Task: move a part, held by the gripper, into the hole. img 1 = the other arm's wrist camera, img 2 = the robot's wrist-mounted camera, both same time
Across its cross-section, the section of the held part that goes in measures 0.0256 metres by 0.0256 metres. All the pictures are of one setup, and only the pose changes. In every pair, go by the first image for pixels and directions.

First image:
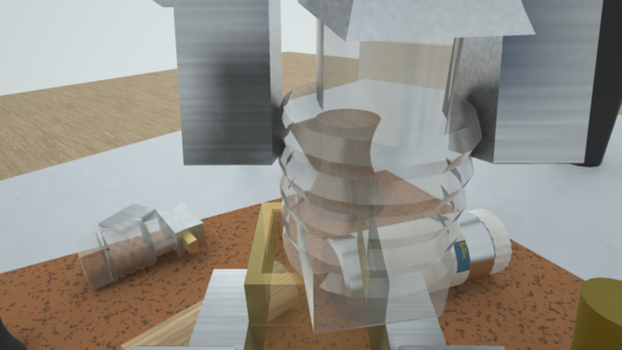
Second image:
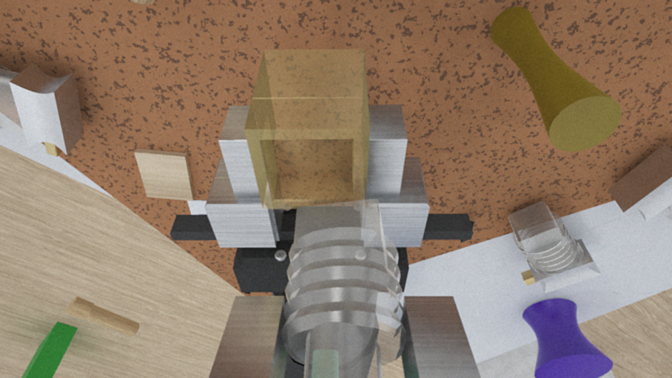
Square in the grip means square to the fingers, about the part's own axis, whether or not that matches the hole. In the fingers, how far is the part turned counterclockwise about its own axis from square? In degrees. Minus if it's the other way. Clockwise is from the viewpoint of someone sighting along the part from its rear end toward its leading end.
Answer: 9

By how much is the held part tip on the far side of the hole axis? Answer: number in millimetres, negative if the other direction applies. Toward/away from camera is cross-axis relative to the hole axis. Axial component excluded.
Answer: -19.7

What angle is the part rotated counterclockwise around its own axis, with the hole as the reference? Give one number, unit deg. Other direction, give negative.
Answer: 9
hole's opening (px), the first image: (316, 237)

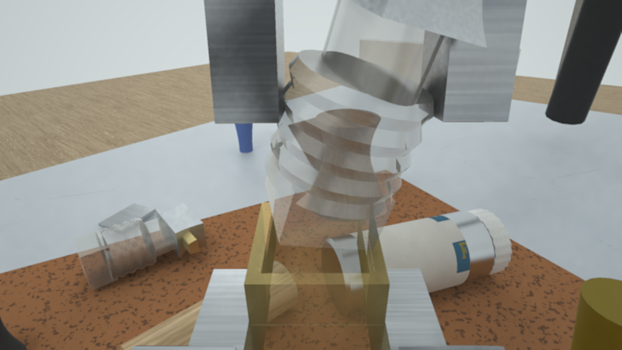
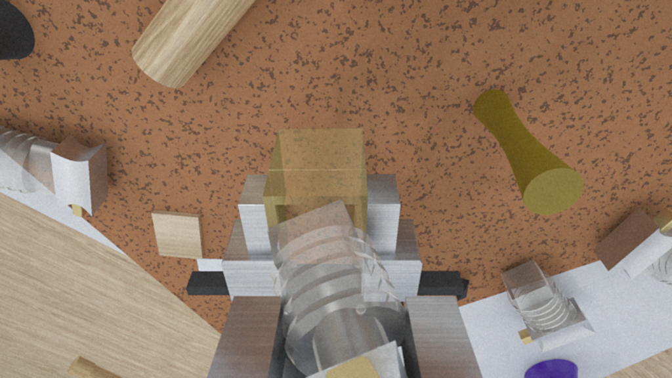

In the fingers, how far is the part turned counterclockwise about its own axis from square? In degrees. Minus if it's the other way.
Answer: 14

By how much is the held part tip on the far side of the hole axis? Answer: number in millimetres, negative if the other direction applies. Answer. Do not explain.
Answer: 2.9

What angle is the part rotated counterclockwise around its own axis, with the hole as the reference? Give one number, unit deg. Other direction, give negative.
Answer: 14
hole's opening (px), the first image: (316, 237)
